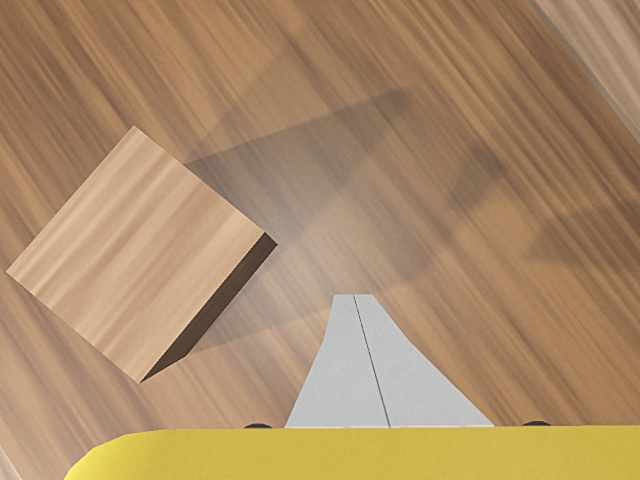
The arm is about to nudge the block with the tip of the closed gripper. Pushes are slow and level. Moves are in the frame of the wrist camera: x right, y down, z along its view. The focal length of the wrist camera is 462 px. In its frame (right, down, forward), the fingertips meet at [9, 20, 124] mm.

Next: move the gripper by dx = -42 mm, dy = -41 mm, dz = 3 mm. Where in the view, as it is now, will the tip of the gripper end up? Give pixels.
[199, 164]

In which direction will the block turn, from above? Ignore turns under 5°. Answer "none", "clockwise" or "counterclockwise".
counterclockwise

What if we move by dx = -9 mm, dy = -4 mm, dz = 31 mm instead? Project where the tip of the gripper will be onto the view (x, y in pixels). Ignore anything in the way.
[318, 288]

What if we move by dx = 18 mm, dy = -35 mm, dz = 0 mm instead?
[420, 181]

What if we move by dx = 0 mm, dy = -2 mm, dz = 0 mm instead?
[352, 307]

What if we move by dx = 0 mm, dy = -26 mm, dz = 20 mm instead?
[347, 221]
